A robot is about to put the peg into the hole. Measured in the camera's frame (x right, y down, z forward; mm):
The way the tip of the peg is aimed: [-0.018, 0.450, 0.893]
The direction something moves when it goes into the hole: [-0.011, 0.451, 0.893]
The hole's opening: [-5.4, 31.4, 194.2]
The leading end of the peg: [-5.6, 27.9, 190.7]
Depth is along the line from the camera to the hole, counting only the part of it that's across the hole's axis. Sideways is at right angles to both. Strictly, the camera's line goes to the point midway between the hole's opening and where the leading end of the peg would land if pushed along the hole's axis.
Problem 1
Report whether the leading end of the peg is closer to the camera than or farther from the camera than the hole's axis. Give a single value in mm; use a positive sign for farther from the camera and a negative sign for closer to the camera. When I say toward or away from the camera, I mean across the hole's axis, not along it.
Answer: 1.5
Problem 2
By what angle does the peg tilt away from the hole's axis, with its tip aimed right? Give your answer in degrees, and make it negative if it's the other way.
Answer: 0
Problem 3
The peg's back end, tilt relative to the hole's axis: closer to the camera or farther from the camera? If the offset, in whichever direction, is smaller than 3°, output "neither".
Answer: neither
